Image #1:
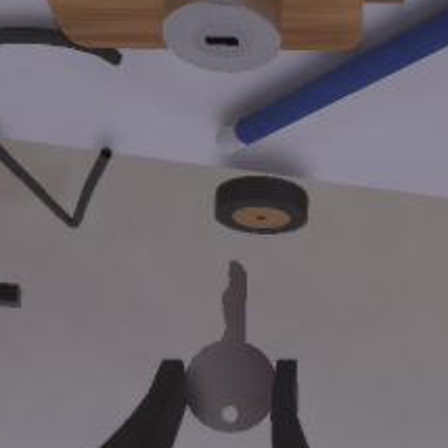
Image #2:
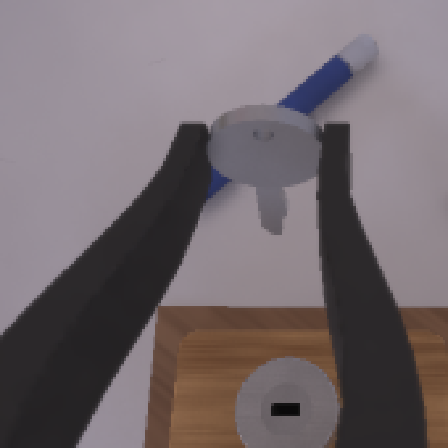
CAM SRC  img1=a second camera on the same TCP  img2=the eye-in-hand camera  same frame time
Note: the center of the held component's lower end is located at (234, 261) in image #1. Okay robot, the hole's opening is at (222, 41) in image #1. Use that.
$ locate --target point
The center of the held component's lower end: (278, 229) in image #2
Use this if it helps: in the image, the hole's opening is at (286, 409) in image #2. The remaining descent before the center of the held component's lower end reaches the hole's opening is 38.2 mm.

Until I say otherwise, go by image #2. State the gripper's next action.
Swing the held component's tail end 13.5° down in the image, pivoting on its leading end. Move the held component 34.0 mm down in the image. Then push it straight in.
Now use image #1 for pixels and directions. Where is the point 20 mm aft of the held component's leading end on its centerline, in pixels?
(232, 341)
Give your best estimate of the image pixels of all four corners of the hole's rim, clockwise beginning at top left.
(204, 36), (237, 36), (239, 45), (206, 45)
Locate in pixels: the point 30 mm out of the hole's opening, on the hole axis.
(215, 171)
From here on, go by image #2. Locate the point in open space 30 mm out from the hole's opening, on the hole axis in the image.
(273, 391)
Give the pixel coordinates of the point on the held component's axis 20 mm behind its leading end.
(271, 179)
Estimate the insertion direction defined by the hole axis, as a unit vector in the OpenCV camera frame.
[-0.01, 0.40, 0.92]
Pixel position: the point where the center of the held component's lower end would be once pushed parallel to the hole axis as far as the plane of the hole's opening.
(293, 273)
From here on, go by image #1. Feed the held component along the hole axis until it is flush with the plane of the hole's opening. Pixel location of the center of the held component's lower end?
(240, 119)
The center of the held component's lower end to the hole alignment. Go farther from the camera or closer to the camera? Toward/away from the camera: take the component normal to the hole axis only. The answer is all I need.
Closer
